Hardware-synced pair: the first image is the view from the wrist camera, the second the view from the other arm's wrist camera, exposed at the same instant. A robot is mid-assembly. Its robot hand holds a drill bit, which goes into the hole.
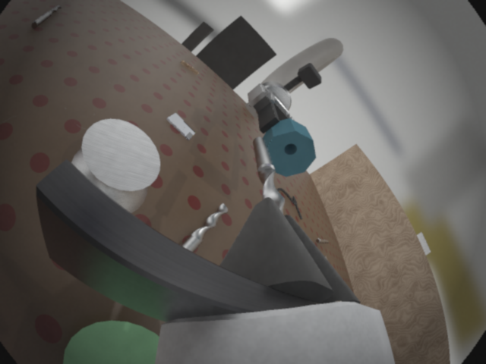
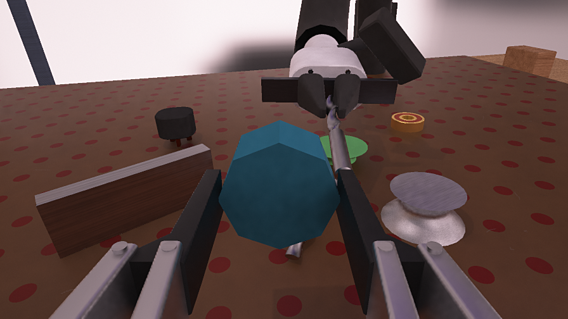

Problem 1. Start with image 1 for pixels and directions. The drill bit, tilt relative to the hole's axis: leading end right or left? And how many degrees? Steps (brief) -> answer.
Leading end at (258, 142)
50 mm back along its center line: (266, 171)
If it were straight, that would be at (259, 179)
The difference has a component of 8.4 px right
At about 1.54 px/mm, that's 8.4 / 1.54 = 5.5 mm
Its back end leans asin(5.5 / 50) = 6° that way, so its leading end points left
So: Left, 6°
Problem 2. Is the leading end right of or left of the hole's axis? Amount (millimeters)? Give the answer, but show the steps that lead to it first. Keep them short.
Leading end at (258, 142), hole at (290, 149)
Gap along the axis ≈ 11.7 mm
Pushed straight in, it lands at (258, 136)
Its miss has a component of 29.1 px left
Scale that way ≈ 1.04 px/mm
Offset = 29.1 / 1.04 = 28.0 mm
So: Left, 28.0 mm
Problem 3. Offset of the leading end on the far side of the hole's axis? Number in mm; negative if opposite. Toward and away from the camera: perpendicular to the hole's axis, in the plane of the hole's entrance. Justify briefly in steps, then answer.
Image 1: leading end at (258, 142), hole at (290, 149)
Image 2: leading end at (344, 175), hole at (291, 161)
Let g be the gap along the axis, d the offset away from image 1's camera, and s the offset to the right in image 1
s ≈ -28.0 mm
In image 1 it looks -13.8 mm out along the axis: 0.54 g + 0.83 d + 0.12 s = -13.8
In image 2 it looks -9.9 mm out along the axis: 0.42 g - 0.4 d + 0.82 s = -9.9
Solving: g = 11.8 mm, d = -20.3 mm
So: -20.3
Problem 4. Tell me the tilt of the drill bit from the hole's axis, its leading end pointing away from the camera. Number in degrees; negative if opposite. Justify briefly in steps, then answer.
Leading end at (258, 142)
50 mm back along its center line: (266, 171)
If it were straight, that would be at (259, 179)
The difference has a component of 6.7 px closer to the camera
At about 1.2 px/mm, that's 6.7 / 1.2 = 5.6 mm
Its back end leans asin(5.6 / 50) = 6° that way, so its leading end points farther from the camera
So: +6
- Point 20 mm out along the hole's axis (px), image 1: (294, 161)
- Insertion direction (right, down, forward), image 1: [0.08, -0.65, 0.76]
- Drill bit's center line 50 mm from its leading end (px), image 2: (336, 135)
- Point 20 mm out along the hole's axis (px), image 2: (290, 147)
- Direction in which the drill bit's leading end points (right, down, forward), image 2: [-0.04, 0.54, -0.84]
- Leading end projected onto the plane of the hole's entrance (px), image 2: (347, 185)
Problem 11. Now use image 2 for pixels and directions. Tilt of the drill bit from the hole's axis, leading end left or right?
Left
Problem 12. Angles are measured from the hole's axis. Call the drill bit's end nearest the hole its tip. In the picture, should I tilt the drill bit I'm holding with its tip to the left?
No
